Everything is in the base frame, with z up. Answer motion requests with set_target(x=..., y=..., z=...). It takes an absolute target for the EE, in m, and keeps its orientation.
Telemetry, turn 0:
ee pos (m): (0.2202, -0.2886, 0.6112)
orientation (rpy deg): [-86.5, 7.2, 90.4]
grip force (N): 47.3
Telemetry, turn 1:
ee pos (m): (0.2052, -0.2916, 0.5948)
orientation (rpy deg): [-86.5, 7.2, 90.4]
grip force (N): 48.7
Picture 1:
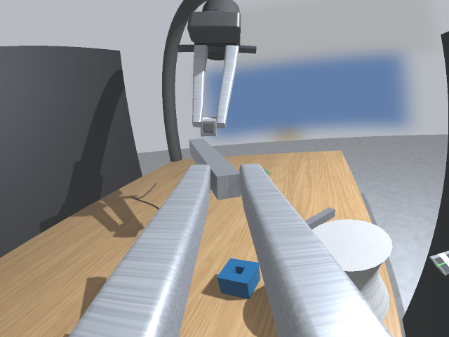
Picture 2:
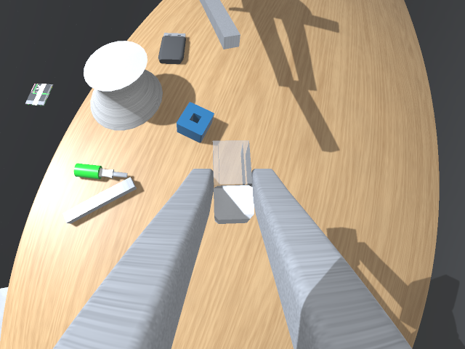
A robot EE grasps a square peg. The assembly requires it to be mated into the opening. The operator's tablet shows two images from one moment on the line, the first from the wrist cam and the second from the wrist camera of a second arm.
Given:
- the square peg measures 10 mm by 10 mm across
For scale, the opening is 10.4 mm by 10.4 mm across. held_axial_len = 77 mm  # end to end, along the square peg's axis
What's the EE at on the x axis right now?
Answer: 0.2052
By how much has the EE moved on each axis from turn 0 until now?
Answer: (-0.0150, -0.0030, -0.0164)
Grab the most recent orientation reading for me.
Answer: [-86.5, 7.2, 90.4]
